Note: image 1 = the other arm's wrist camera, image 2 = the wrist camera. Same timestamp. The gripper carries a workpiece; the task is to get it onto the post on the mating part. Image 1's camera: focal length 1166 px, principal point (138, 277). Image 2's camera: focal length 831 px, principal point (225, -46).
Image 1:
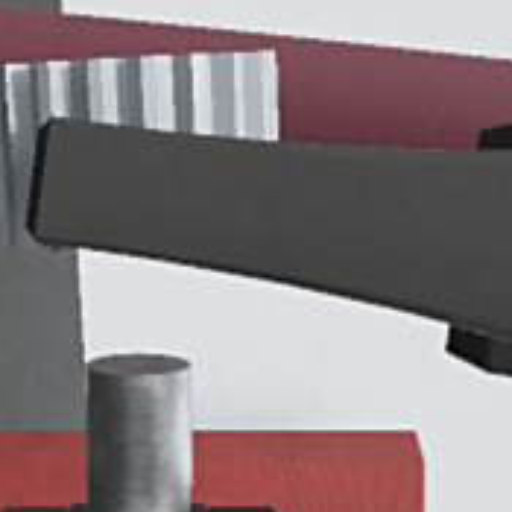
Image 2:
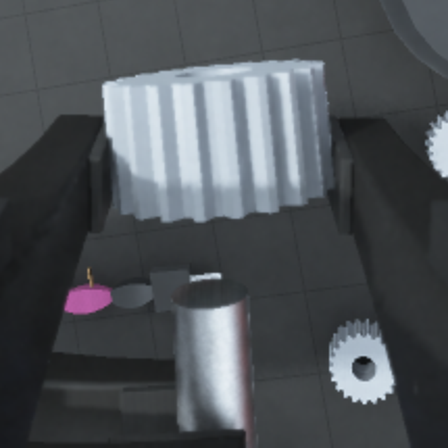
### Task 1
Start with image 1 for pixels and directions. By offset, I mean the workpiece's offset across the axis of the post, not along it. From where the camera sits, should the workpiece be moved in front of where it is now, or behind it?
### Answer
in front

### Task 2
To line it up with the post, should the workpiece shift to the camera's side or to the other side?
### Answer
the camera's side

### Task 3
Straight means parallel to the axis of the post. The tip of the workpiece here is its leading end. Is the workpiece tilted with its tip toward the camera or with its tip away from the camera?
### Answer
It's tilted 2° with its tip away from the camera.

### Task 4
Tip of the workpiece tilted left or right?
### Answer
Right

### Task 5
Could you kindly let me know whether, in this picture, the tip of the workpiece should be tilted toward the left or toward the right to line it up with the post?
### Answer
The tip should be tilted toward the left.
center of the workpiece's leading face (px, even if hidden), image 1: (126, 226)
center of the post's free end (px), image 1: (138, 363)
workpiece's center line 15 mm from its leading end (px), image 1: (117, 63)
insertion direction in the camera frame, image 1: [0.00, 0.99, 0.14]
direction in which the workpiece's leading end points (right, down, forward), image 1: [0.05, 0.98, 0.17]
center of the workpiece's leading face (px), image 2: (225, 191)
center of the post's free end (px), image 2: (209, 293)
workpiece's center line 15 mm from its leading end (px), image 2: (213, 74)
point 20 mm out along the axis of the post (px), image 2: (200, 136)
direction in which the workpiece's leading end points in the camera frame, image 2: [0.10, 0.99, -0.06]
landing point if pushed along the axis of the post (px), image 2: (230, 288)
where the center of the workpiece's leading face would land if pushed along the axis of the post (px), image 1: (126, 357)
